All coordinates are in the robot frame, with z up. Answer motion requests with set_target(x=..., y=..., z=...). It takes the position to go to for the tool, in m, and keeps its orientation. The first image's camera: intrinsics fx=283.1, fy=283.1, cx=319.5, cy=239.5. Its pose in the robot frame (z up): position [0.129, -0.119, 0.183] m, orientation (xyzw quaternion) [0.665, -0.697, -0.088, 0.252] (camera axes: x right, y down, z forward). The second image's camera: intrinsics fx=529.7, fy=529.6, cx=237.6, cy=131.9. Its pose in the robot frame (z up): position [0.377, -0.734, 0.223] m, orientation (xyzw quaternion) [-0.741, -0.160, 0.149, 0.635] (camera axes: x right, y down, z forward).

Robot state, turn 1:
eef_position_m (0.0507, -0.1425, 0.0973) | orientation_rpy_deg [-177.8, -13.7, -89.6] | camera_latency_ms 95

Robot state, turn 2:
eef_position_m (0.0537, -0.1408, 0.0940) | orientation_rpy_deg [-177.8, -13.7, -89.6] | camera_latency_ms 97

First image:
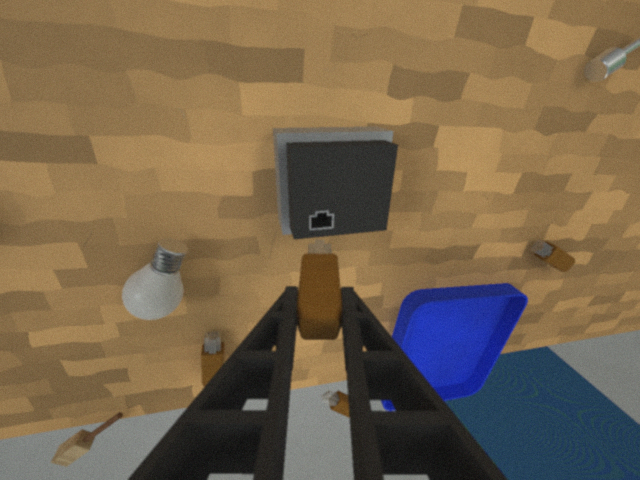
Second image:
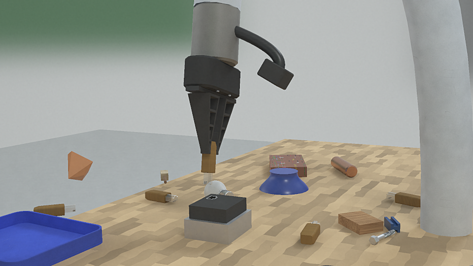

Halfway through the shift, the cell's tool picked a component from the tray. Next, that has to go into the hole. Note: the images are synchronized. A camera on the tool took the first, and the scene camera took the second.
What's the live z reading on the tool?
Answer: 0.0940
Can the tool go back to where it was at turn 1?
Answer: set_target(x=0.0507, y=-0.1425, z=0.0973)
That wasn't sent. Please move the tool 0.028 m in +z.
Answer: set_target(x=0.0537, y=-0.1408, z=0.1220)
